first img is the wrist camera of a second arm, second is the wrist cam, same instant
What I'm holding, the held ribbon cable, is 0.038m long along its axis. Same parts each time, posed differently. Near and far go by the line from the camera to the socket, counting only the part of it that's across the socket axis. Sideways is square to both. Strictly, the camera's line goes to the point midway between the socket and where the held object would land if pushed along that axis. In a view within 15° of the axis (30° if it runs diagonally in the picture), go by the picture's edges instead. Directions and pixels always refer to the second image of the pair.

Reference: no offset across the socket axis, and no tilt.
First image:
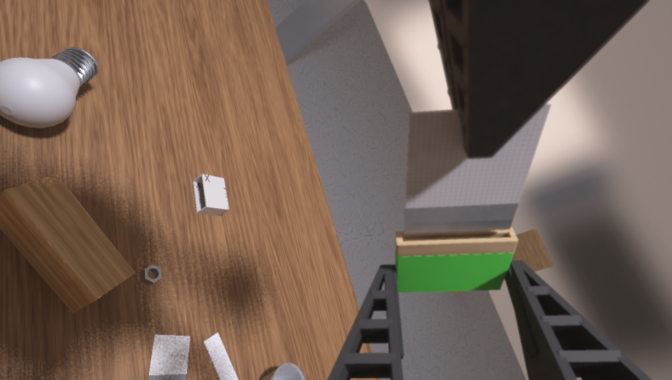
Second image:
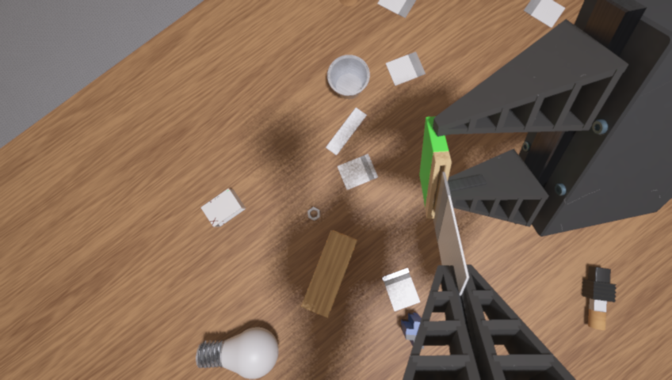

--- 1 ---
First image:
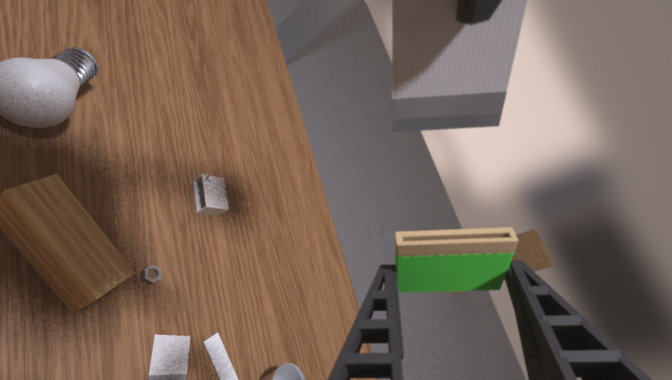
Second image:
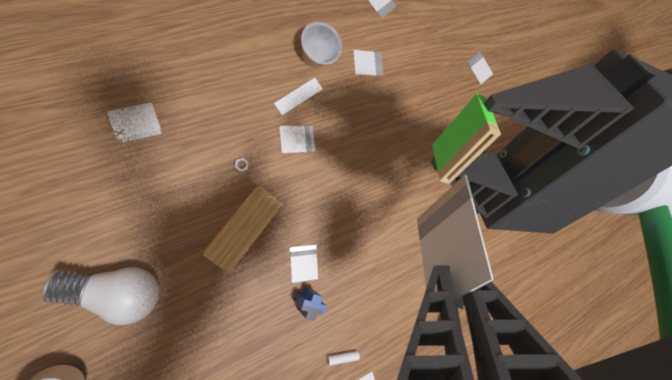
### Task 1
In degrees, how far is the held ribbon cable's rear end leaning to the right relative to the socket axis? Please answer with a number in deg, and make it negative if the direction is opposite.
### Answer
-0.7

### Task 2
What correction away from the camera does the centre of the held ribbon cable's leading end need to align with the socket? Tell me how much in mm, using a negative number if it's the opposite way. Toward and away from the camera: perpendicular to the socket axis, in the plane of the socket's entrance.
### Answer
+11.0

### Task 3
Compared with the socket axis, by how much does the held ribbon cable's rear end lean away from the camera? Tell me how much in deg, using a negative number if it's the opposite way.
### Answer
-0.7

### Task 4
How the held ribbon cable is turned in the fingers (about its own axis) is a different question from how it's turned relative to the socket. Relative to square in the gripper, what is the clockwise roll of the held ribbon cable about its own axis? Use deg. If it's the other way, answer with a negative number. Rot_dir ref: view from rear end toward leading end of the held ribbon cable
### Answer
+29.3
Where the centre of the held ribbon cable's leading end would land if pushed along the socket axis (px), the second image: [430, 150]
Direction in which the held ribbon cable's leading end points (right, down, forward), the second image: [0.04, -0.78, 0.63]

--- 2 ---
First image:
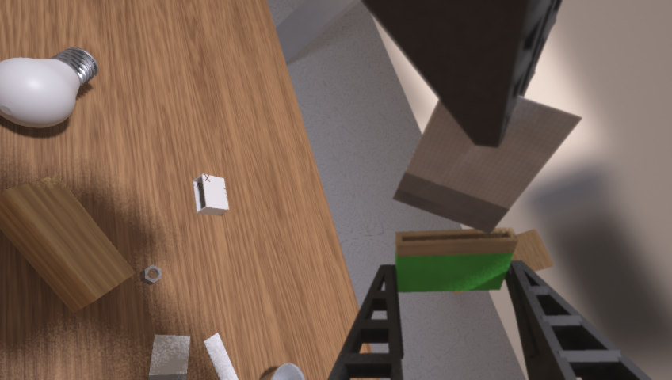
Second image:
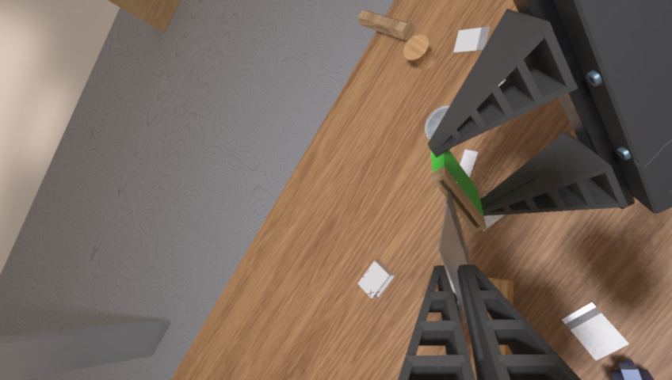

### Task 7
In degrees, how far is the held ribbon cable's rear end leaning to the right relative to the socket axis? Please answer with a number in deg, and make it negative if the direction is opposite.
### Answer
-6.4

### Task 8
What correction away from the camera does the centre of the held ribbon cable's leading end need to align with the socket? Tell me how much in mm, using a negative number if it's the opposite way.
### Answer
-4.8

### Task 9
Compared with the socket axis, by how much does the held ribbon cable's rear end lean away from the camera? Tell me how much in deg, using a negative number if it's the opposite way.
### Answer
-17.9

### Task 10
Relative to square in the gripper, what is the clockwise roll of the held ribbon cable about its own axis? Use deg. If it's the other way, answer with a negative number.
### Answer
-18.2
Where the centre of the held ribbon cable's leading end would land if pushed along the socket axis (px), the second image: [458, 214]
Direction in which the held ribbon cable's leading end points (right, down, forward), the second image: [0.34, -0.42, 0.84]

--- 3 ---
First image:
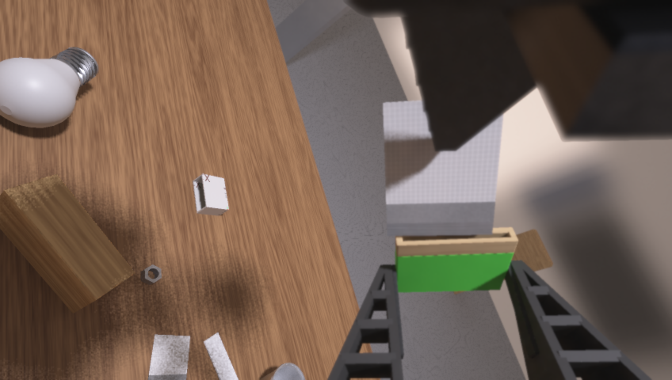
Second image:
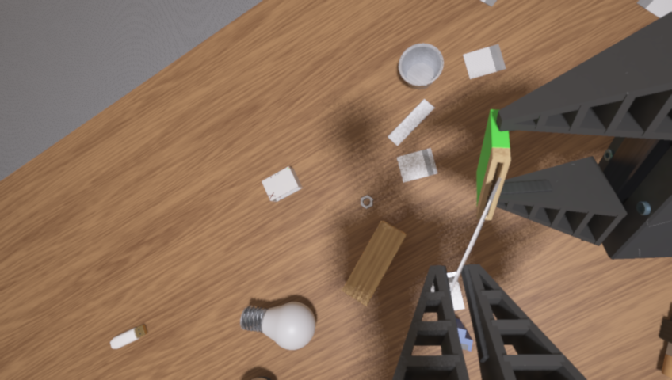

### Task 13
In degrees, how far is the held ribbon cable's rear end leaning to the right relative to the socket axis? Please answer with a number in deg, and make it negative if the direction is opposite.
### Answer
-18.8

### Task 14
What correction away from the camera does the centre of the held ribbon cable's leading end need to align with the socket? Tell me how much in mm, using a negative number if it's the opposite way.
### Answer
-4.7

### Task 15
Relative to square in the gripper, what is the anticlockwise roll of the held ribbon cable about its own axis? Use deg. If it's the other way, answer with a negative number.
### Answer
+0.6
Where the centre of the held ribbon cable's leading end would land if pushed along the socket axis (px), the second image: [489, 201]
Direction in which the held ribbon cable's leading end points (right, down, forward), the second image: [0.53, -0.71, 0.46]
